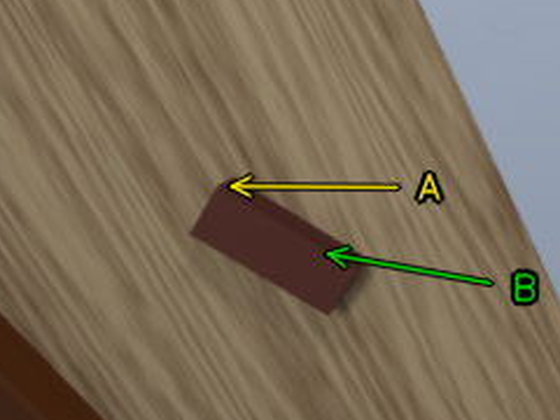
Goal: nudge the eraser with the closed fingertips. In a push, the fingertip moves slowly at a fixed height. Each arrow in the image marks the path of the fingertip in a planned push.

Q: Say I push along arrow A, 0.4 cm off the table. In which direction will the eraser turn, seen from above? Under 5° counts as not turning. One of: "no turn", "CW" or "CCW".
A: CCW

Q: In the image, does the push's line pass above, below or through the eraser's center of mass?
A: Above it

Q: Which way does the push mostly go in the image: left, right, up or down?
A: left

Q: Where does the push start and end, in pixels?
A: From (397, 187) to (231, 186)
